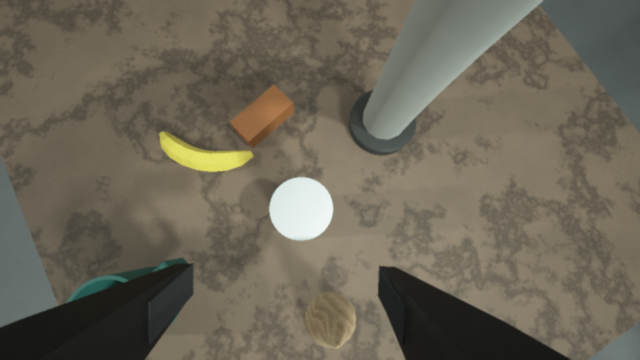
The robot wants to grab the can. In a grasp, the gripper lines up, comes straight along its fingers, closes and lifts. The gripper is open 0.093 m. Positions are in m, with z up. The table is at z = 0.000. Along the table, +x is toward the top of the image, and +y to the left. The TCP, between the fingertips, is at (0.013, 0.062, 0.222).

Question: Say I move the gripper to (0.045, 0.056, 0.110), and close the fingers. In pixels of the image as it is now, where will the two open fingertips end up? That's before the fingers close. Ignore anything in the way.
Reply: (252, 223) and (354, 225)

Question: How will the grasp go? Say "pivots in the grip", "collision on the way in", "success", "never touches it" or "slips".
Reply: success

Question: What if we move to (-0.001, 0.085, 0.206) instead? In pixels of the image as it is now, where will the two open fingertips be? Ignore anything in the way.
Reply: (161, 301) and (332, 302)

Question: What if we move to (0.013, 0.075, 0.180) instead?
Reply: (199, 269) and (343, 270)
